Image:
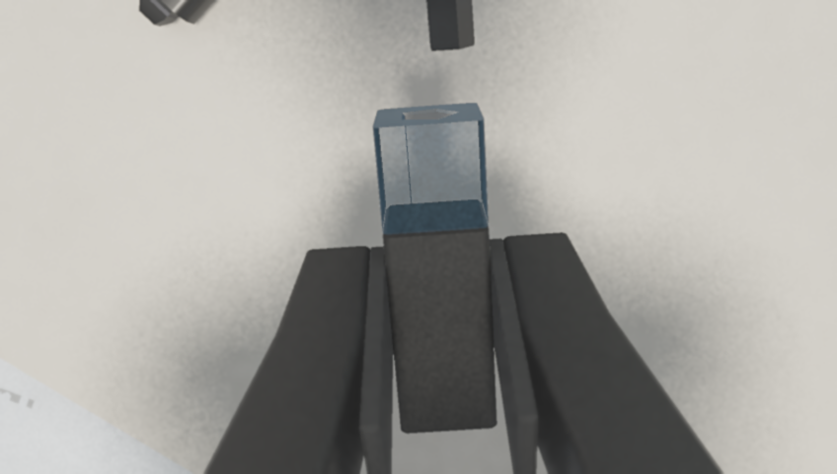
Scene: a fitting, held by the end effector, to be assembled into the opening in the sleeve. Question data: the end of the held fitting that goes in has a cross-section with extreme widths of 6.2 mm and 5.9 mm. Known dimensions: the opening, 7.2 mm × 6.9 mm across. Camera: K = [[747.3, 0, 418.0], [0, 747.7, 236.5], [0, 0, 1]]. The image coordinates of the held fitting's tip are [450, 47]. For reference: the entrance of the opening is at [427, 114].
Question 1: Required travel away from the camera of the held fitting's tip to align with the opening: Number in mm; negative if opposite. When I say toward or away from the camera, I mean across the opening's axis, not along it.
-1.6
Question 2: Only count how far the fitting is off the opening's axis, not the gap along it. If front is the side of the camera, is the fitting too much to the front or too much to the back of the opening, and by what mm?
Too much to the back, 1.6 mm.
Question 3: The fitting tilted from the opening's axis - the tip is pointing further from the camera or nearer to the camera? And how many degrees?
Further, 0.9°
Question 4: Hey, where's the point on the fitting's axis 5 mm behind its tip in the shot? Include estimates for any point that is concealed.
[447, 8]
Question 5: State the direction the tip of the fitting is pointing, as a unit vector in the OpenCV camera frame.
[0.09, 0.93, 0.35]
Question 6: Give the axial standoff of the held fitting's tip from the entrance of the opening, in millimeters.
8.2 mm
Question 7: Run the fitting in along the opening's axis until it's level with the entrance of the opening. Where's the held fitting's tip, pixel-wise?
[453, 110]
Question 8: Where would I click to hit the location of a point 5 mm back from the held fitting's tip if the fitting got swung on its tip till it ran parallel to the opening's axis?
[448, 8]
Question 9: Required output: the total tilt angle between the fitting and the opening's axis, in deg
1.4°
